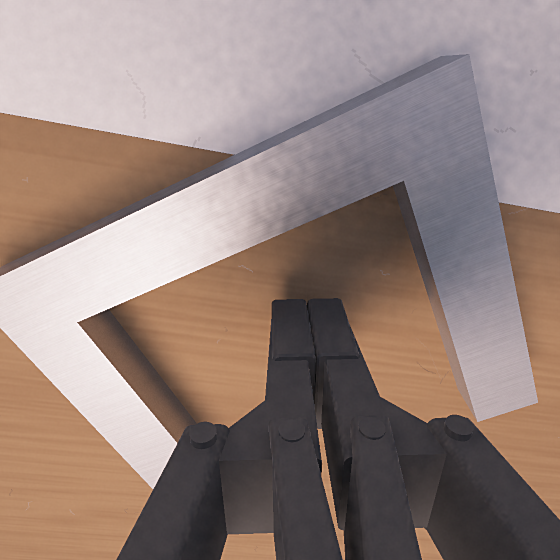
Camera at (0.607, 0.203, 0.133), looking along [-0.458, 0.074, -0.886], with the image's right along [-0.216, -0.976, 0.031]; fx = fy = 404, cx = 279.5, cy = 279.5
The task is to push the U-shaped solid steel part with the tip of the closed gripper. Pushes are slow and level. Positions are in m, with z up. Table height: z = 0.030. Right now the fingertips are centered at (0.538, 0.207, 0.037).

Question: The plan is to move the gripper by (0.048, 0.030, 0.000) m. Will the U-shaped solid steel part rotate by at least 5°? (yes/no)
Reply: no
